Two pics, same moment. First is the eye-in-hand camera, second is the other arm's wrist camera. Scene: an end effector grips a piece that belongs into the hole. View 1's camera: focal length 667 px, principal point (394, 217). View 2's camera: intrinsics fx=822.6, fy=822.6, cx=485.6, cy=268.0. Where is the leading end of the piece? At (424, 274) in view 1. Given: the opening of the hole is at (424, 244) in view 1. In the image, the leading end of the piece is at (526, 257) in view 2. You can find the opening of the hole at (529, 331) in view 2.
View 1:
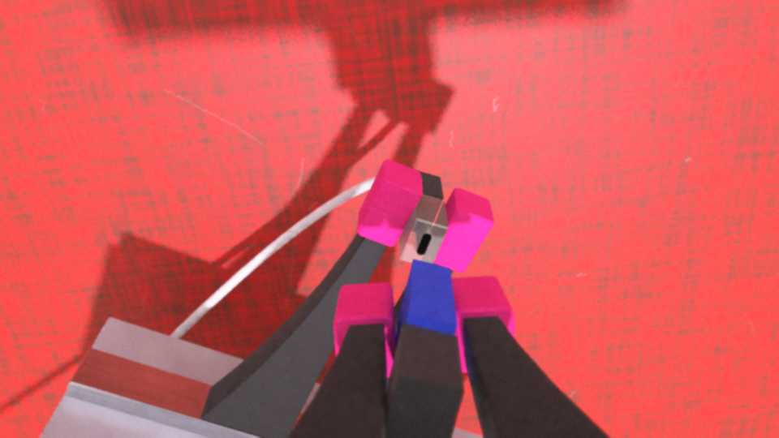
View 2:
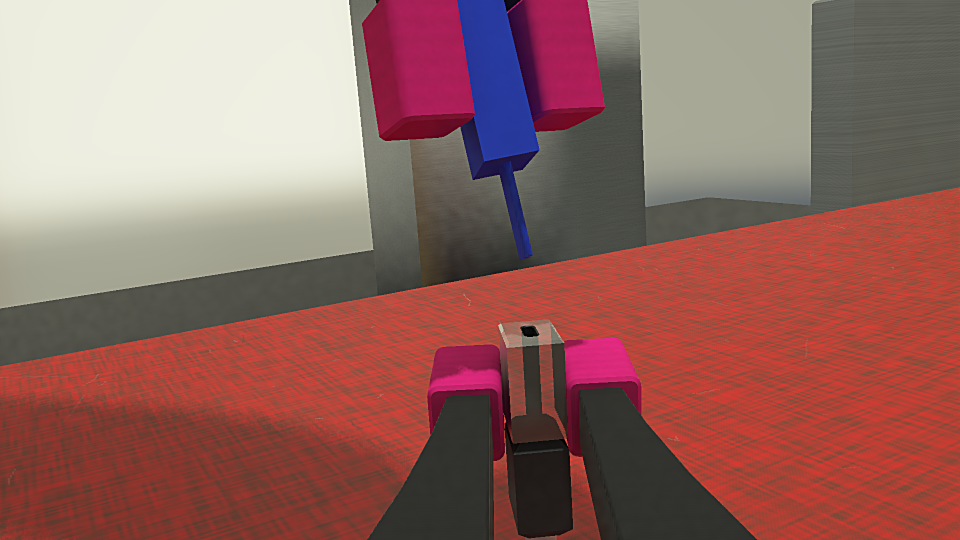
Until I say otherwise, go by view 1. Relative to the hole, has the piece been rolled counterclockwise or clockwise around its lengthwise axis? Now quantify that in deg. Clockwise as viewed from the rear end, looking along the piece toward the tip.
5.3° counterclockwise

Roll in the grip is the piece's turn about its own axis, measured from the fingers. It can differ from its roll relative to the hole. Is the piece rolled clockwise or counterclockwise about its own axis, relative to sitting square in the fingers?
Clockwise

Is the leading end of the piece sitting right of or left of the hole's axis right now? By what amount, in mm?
0.5 mm left

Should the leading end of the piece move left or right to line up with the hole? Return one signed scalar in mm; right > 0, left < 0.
0.5

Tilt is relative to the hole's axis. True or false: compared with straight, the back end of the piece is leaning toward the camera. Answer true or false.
true

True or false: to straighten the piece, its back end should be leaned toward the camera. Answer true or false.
false

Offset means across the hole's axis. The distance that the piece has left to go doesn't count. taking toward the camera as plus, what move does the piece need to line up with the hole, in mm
+1.0 mm

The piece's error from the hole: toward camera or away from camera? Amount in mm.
Away from camera, 1.0 mm.
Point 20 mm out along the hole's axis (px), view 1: (428, 296)
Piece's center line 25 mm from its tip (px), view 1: (423, 314)
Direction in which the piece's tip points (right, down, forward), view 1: [0.05, -0.20, 0.98]
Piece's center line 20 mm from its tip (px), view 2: (491, 112)
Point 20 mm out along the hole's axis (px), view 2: (521, 184)
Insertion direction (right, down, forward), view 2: [0.06, 0.98, 0.19]
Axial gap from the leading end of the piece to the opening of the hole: 10.4 mm
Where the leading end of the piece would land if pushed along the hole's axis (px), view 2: (530, 333)
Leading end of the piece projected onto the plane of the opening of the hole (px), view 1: (422, 248)
